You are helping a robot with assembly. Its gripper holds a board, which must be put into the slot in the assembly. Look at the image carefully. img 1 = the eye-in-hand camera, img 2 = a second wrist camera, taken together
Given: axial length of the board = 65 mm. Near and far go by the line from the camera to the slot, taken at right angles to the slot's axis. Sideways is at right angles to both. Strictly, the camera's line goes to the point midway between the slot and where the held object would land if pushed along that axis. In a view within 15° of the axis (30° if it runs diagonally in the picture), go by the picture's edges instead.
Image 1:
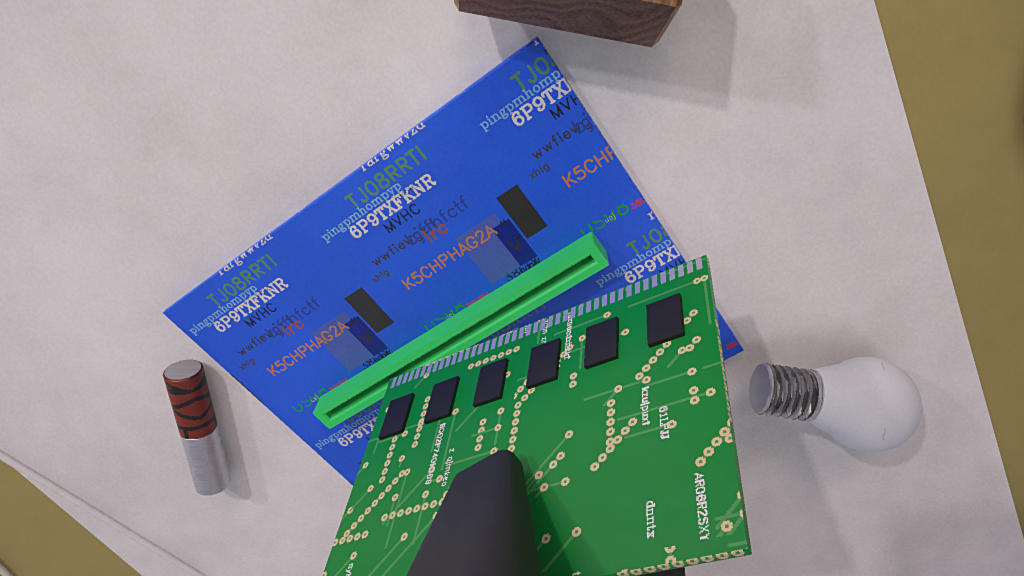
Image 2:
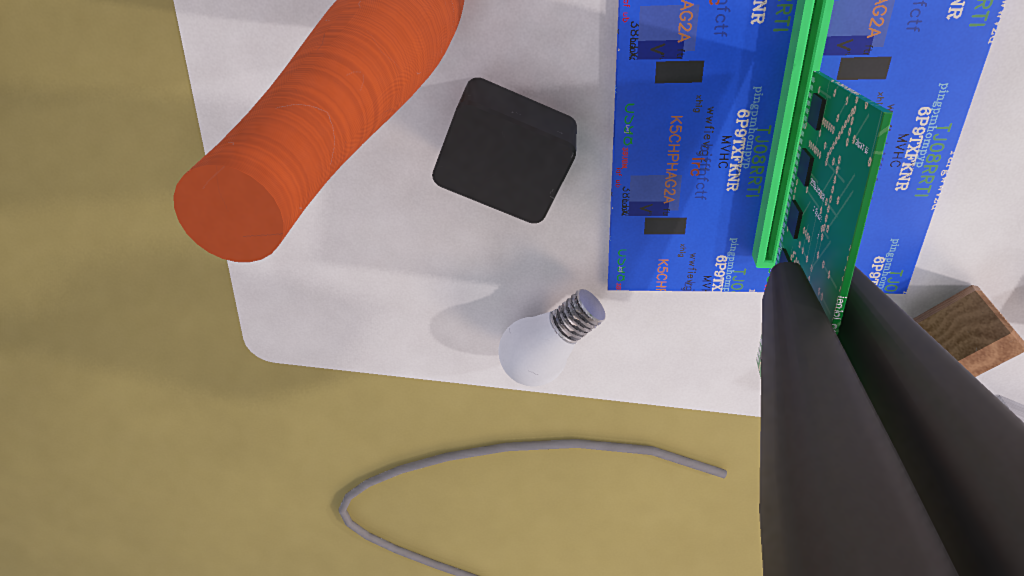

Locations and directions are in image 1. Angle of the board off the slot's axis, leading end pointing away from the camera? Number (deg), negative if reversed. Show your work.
Leading end at [530, 325]
30 mm back along its center line: [515, 428]
If it were straight, that would be at [529, 407]
The difference has a component of 24.2 px further from the camera
At about 3.89 px/mm, that's 24.2 / 3.89 = 6.2 mm
Its tail end leans asin(6.2 / 30) = 12° that way, so its leading end points nearer to the camera
Answer: -12
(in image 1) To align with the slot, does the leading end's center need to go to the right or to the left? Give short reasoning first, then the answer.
Leading end at [530, 325], slot at [450, 344]
Gap along the axis ≈ 12.0 mm
Pushed straight in, it lands at [531, 300]
Its miss has a component of 75.6 px to the right
Scale that way ≈ 3.9 px/mm
Offset = 75.6 / 3.9 = 19.4 mm
Answer: left
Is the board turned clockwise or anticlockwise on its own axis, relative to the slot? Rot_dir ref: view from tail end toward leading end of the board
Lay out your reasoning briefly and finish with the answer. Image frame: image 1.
Across its leading end, its midline runs from [398, 377] to [697, 260]
Matched to the slot, that would run from [402, 382] to [693, 254]
So it's rolled about 3° clockwise
Answer: clockwise
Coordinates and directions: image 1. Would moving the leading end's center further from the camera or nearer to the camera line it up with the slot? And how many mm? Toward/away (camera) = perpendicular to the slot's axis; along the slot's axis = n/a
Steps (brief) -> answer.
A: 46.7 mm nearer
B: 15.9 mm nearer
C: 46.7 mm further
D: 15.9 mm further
Image 1: leading end at [530, 325], slot at [450, 344]
Image 2: leading end at [784, 228], slot at [794, 129]
Let g be the gap along the axis, d the offset away from image 1's camera, and s the offset to the right in image 1
s ≈ 19.4 mm
In image 1 it looks -7.8 mm out along the axis: 0.57 g + 0.82 d - 0.08 s = -7.8
In image 2 it looks 22.6 mm out along the axis: 0.46 g - 0.88 d + 0.16 s = 22.6
Solving: g = 11.9 mm, d = -15.9 mm
Answer: D
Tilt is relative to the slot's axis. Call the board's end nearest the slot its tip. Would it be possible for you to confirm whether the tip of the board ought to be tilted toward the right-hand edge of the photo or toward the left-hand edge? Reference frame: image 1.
It ought to be tilted toward the left-hand edge.
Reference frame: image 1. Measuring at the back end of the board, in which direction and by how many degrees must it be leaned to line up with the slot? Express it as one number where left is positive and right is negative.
-4°
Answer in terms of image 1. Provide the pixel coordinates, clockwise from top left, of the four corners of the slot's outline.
[328, 412], [585, 259], [590, 265], [334, 417]
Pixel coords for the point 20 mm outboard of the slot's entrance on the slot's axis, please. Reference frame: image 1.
[440, 391]
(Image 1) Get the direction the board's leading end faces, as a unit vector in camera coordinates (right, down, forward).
[0.13, -0.65, 0.75]
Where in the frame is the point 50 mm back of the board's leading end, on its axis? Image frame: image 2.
[819, 299]
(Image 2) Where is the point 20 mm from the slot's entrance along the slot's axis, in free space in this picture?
[813, 159]
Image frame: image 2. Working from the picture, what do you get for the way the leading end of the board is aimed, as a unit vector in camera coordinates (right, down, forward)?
[0.20, -0.40, 0.90]
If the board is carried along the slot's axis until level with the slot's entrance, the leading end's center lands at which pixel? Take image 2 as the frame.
[775, 208]
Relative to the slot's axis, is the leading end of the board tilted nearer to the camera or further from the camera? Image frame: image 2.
further
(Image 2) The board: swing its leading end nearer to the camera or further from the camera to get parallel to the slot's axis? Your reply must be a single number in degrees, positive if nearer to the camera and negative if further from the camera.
13
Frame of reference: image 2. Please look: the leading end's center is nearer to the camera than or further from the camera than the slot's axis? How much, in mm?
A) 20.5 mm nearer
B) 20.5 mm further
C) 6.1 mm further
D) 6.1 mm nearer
B
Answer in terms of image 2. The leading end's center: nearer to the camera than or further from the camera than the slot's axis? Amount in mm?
further, 20.5 mm
